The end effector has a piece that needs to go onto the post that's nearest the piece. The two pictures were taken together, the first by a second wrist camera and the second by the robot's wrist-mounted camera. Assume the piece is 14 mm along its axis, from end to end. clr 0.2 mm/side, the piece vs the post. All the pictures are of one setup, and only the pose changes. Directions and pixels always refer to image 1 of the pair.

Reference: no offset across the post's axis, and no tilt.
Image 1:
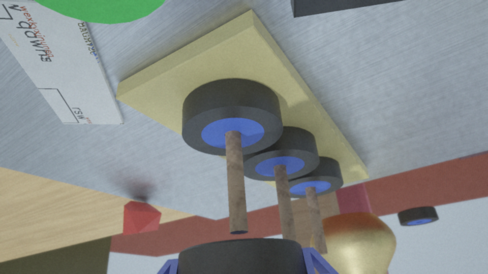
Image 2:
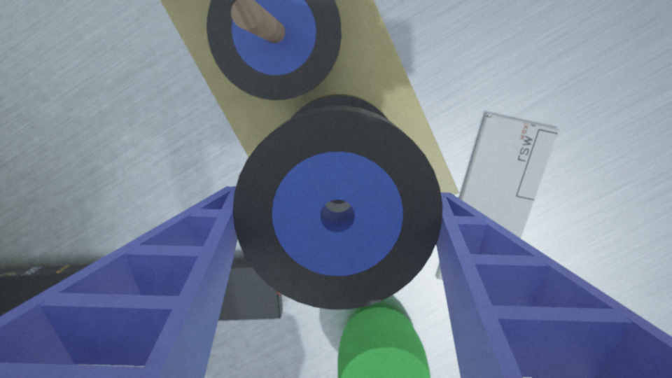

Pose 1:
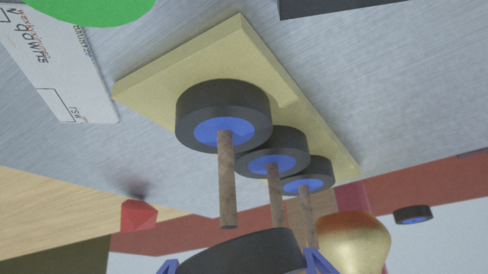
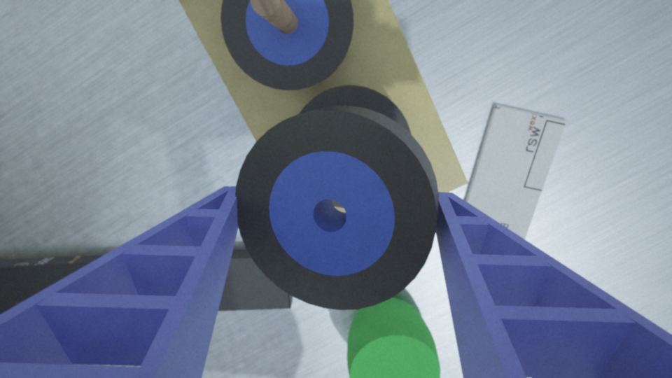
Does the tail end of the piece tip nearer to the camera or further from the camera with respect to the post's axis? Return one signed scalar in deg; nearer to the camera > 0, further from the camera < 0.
1

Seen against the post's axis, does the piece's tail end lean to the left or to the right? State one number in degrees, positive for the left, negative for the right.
-14

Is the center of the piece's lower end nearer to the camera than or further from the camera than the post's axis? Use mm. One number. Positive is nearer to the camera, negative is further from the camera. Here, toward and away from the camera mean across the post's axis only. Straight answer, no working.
3
